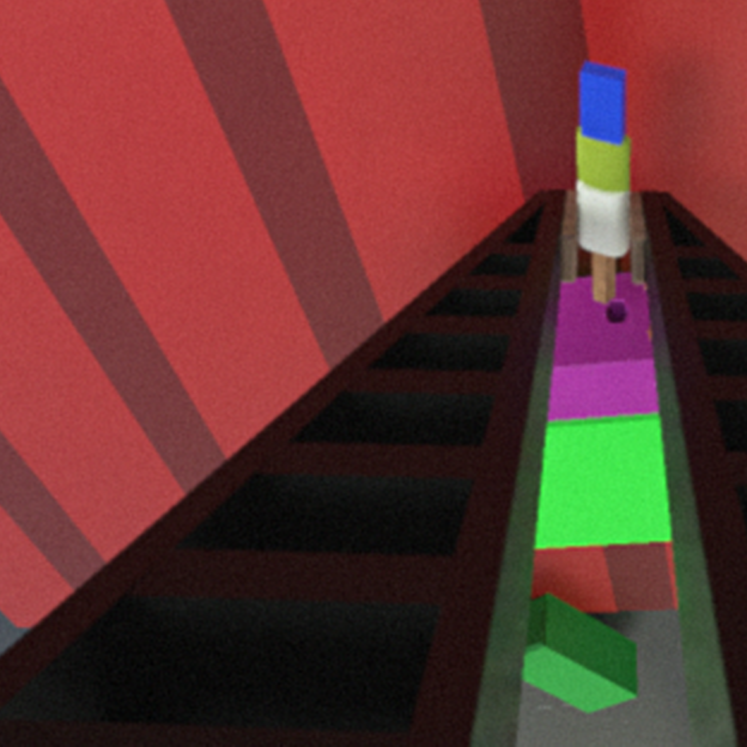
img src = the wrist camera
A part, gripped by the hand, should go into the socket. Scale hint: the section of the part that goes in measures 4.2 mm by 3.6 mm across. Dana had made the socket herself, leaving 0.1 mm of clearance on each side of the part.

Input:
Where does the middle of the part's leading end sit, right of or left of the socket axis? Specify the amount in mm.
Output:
left, 1.5 mm

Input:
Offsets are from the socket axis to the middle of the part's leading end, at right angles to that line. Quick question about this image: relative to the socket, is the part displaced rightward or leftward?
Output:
It's displaced leftward.

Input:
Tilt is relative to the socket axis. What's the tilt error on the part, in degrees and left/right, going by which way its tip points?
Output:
9° left

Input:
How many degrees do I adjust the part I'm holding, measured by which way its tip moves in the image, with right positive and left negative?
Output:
9°

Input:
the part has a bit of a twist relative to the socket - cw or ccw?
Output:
cw

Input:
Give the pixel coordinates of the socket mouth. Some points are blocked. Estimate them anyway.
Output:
(616, 311)

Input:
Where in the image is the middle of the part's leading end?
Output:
(603, 293)

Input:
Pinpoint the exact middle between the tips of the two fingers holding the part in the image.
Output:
(603, 210)

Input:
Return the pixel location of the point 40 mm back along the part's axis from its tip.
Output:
(603, 115)

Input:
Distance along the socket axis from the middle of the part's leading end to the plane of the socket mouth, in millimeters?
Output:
5.1 mm

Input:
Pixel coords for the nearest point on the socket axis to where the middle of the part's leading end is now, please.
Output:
(612, 292)

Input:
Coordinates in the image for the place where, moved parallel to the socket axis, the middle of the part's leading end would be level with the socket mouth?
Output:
(608, 312)
